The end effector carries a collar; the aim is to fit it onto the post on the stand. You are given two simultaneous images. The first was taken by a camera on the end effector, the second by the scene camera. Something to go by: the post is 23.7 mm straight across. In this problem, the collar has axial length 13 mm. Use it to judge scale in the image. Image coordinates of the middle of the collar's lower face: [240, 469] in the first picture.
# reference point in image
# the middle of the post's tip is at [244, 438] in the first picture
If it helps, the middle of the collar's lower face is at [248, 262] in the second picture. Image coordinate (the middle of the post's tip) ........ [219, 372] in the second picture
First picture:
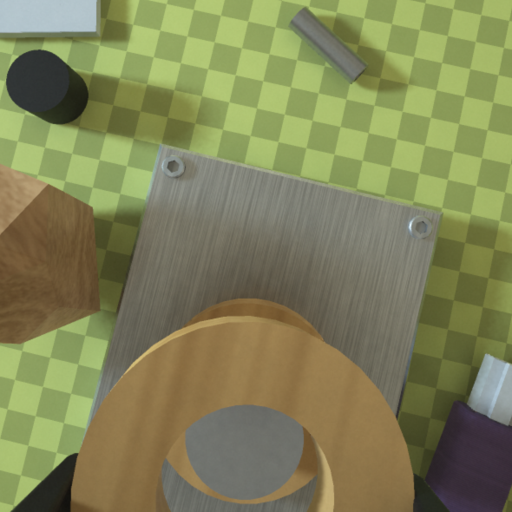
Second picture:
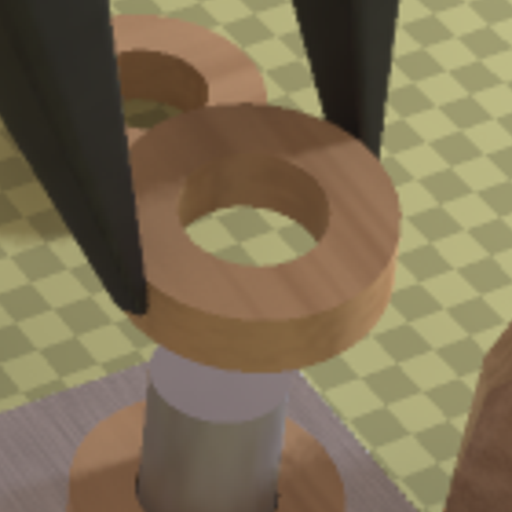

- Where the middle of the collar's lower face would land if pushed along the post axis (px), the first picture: [244, 419]

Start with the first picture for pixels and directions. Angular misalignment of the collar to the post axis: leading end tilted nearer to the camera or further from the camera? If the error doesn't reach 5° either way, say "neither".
neither

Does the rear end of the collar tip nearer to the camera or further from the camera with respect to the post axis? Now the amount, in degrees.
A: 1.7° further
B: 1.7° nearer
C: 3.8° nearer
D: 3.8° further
C
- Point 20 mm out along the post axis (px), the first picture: [241, 475]
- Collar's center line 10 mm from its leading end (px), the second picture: [252, 220]

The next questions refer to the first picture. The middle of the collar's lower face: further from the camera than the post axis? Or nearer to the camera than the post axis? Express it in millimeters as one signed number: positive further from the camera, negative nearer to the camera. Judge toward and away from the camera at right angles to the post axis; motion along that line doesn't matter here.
-4

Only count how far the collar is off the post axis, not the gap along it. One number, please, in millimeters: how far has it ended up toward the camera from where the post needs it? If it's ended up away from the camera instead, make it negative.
+4 mm
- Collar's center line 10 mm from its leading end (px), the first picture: [244, 490]
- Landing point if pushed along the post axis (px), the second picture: [235, 384]
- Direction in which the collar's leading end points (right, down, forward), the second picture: [0.01, 0.76, 0.65]
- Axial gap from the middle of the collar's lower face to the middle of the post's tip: 27 mm
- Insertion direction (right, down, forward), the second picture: [-0.02, 0.82, 0.57]
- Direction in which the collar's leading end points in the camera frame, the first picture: [-0.07, 0.15, 0.99]
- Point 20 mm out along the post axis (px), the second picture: [229, 283]

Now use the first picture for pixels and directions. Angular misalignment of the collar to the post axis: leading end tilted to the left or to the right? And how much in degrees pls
Left, 4.9°

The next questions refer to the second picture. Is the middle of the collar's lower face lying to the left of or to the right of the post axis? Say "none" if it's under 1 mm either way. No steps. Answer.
Right

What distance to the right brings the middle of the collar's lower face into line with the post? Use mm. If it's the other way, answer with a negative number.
-3

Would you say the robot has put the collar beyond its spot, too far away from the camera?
No

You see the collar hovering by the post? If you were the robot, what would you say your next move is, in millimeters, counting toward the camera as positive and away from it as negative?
-2 mm
